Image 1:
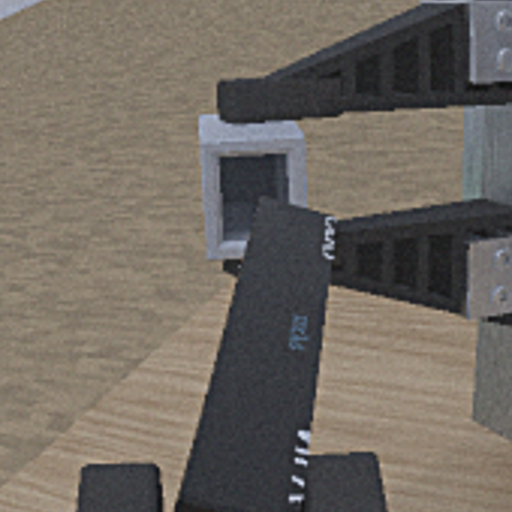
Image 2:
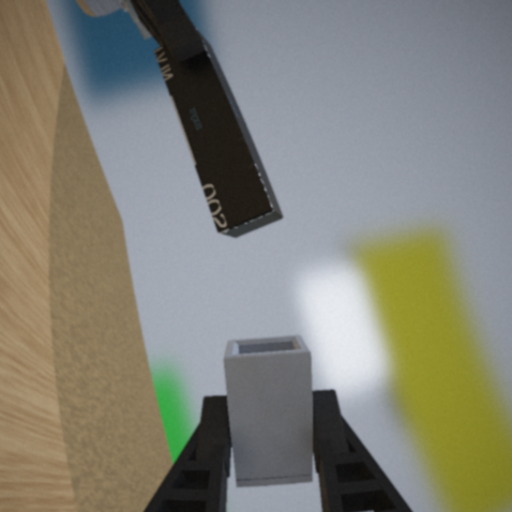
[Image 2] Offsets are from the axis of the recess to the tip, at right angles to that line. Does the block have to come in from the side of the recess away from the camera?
No
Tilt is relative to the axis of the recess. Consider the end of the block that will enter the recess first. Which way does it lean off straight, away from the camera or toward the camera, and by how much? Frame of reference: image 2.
Toward the camera, 10°
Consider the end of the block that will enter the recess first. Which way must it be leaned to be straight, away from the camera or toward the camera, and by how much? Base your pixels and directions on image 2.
Away from the camera, 10°
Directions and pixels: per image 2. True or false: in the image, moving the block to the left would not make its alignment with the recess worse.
False
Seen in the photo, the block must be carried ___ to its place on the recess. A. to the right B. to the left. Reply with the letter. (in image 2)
A
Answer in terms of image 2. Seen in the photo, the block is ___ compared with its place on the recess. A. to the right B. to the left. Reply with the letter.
B
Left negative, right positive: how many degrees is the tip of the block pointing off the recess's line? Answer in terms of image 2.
14°
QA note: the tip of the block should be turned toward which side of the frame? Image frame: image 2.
Left
